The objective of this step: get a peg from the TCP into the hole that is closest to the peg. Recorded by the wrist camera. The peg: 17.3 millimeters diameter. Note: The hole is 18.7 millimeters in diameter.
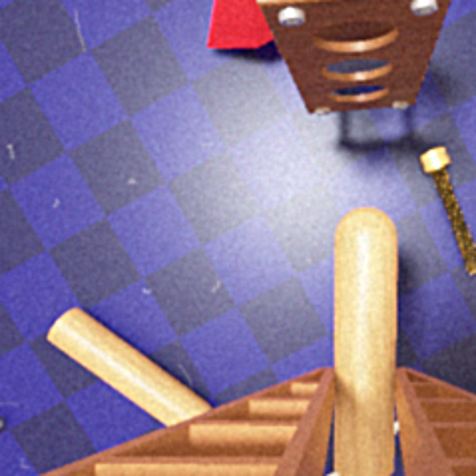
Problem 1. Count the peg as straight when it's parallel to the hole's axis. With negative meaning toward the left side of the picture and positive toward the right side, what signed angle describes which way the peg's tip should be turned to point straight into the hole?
-5°
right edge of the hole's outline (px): [392, 67]
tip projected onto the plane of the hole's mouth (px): [355, 72]
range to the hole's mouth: 16.5 cm
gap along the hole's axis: 3.5 cm
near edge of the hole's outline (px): [356, 59]
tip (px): [366, 207]
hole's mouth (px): [357, 70]
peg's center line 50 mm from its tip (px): [364, 385]
